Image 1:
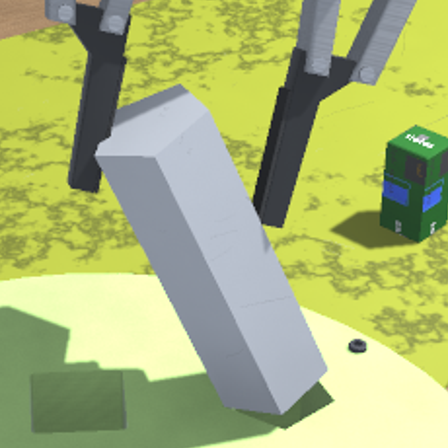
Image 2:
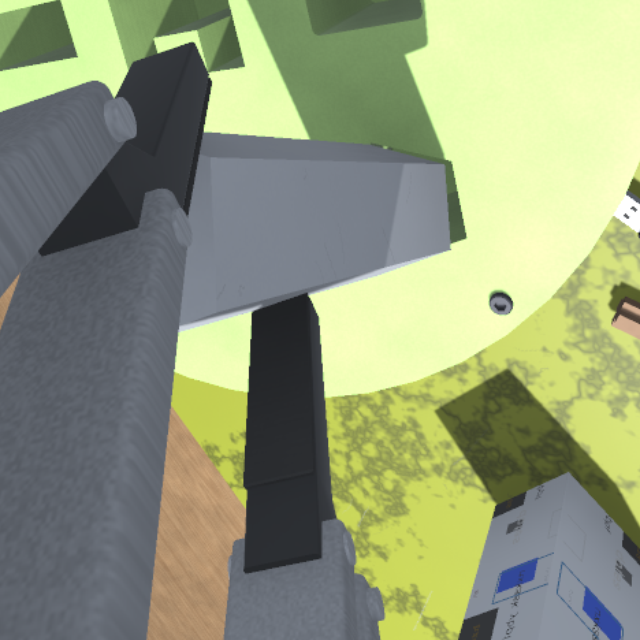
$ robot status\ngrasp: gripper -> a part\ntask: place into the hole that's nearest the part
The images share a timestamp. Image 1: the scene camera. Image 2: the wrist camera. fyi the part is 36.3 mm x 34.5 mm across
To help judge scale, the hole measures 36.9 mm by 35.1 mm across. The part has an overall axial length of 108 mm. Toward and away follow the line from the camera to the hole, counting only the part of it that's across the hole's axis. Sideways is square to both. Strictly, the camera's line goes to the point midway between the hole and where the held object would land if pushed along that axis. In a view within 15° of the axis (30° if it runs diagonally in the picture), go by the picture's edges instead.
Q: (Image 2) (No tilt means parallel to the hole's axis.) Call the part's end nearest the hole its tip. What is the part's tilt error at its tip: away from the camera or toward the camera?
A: The tip is off by 16° away from the camera.
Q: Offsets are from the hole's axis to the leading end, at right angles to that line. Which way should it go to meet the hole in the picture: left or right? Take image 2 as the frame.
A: Right
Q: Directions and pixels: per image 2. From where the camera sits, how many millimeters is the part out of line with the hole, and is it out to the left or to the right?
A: 1.5 mm, to the left
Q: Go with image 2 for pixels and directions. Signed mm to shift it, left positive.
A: -1.5 mm
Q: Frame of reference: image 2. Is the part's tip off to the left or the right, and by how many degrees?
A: The right, 16°
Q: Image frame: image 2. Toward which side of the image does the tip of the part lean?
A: Right
